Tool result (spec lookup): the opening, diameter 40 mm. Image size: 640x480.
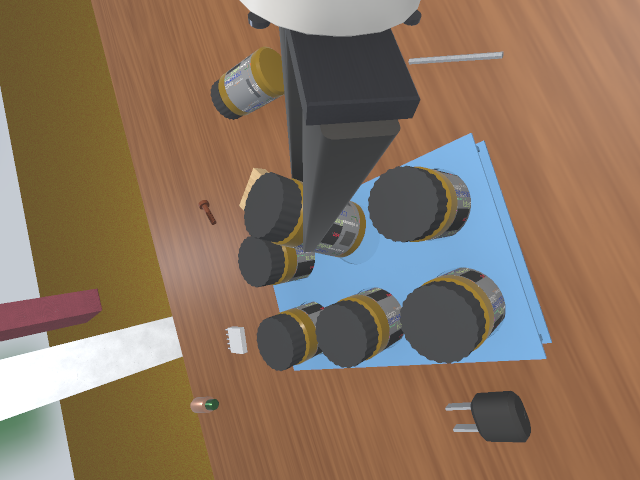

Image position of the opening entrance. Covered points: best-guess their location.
(353, 234)
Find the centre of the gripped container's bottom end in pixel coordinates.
(345, 229)
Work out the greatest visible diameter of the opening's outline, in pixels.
60 px
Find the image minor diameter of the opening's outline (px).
50 px
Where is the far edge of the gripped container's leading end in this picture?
(327, 232)
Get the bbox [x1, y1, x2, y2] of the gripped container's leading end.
[327, 204, 365, 254]
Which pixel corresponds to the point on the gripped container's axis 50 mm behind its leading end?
(285, 211)
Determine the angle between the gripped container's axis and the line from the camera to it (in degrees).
44°
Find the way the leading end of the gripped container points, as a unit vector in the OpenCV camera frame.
[0.71, 0.17, 0.68]
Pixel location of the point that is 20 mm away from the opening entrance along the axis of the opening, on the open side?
(335, 236)
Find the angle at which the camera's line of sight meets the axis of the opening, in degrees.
34°
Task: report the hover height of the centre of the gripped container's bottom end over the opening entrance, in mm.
5.8 mm
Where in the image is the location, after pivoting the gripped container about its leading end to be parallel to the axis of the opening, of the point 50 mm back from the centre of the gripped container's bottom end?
(291, 234)
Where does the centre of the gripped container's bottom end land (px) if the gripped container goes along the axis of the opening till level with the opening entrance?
(350, 229)
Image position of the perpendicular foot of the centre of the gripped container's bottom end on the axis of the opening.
(348, 234)
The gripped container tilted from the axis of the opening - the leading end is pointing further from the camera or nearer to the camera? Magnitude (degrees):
Nearer, 6°
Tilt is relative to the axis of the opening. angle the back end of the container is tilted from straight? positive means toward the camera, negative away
-6°
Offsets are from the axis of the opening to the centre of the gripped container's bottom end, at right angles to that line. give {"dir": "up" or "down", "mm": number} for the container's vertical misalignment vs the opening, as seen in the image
{"dir": "up", "mm": 3.5}
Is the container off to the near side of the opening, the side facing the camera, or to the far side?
far
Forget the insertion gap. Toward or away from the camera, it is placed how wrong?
Too far away from the camera
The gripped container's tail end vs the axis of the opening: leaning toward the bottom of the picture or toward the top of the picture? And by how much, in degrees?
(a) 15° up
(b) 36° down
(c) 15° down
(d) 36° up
a
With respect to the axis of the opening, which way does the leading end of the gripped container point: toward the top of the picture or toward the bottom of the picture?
Down
